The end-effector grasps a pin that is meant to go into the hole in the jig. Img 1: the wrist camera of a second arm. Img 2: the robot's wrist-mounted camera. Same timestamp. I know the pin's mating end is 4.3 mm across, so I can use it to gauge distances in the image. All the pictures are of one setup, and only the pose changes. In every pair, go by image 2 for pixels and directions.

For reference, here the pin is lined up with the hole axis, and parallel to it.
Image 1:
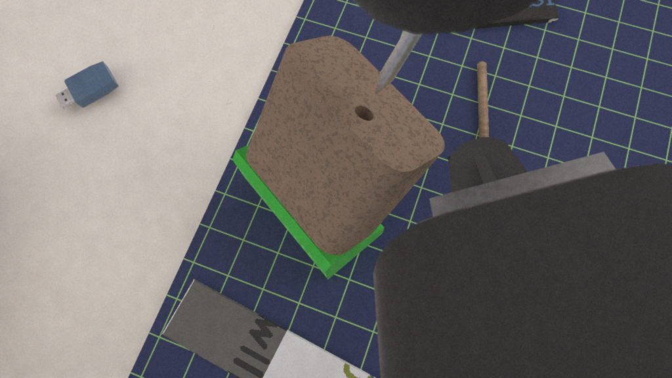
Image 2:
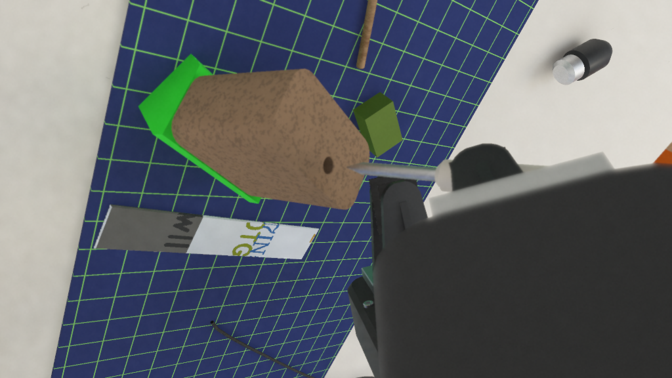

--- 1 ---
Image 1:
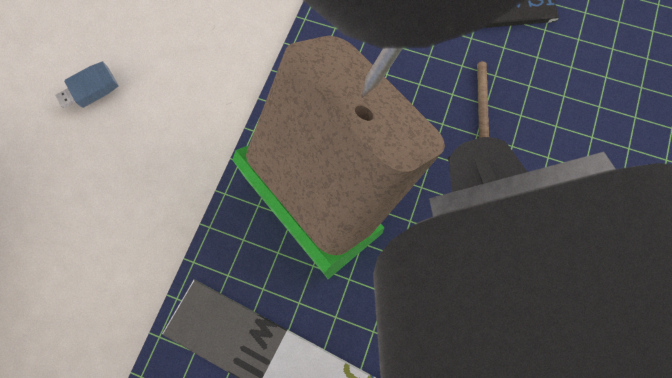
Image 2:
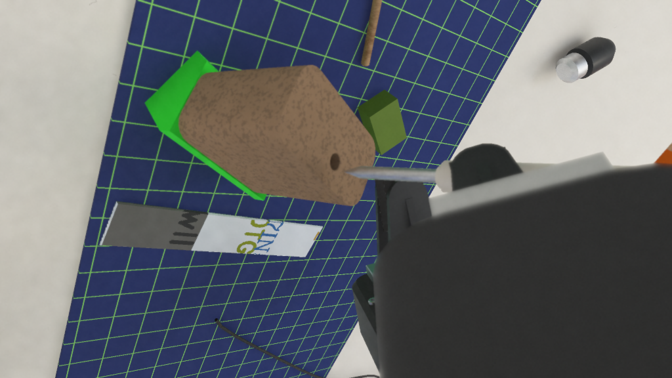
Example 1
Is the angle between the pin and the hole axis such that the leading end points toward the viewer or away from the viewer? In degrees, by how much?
1.8° toward
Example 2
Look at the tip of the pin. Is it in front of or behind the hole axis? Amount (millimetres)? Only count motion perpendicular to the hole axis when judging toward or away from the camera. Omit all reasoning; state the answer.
3 mm in front
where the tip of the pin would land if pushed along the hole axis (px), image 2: x=329, y=170
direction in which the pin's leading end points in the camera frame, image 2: [-0.83, -0.06, 0.55]
